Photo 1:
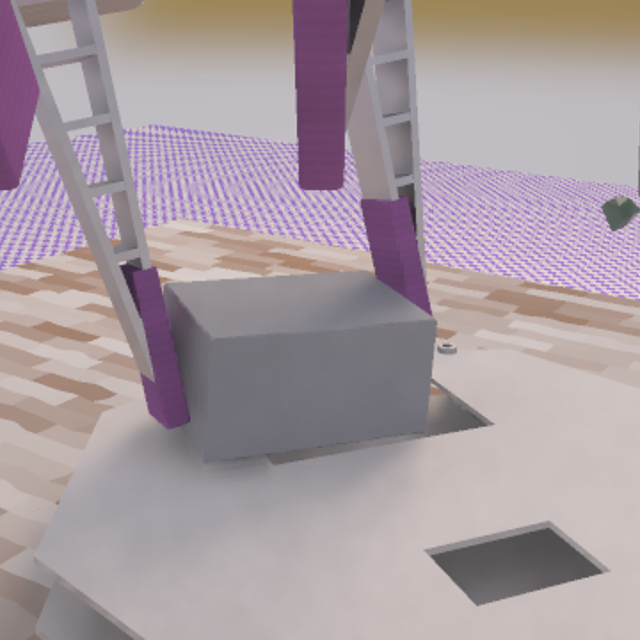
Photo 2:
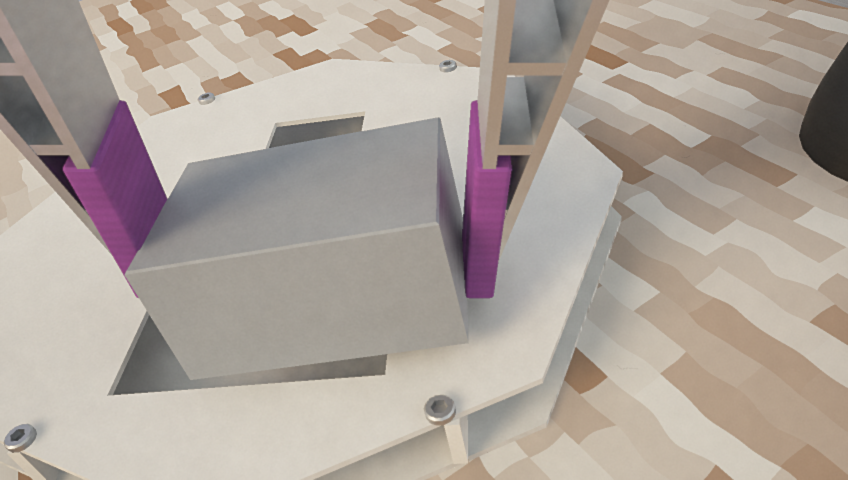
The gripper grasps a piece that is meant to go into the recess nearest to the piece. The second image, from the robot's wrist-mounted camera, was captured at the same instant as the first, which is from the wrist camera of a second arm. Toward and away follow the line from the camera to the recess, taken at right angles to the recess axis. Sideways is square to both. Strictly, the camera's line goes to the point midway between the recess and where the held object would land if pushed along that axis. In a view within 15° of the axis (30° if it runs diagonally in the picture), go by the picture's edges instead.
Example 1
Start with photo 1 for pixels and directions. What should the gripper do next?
Tilt the piece's top 4 degrees left, pivoting on its bottom. Shift the piece 17.4 mm right and 7.3 mm farther from the camera. Then slide it straight in.
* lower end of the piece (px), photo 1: (289,412)
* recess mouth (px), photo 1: (354,411)
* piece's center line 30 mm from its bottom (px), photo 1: (298,303)
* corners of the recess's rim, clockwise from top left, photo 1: (220,399), (419,369), (495,424), (273,465)
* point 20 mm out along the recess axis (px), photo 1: (355,340)
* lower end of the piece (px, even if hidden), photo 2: (337,298)
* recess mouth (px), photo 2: (263,312)
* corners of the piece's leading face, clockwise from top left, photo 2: (237,263), (463,227), (466,343), (193,379)
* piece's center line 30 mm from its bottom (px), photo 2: (295,191)
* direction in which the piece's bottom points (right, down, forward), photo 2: [0.21, 0.78, 0.59]
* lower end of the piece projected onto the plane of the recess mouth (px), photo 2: (340,306)
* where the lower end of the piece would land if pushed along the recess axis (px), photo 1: (288,422)

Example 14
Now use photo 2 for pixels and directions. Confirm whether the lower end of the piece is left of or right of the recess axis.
right
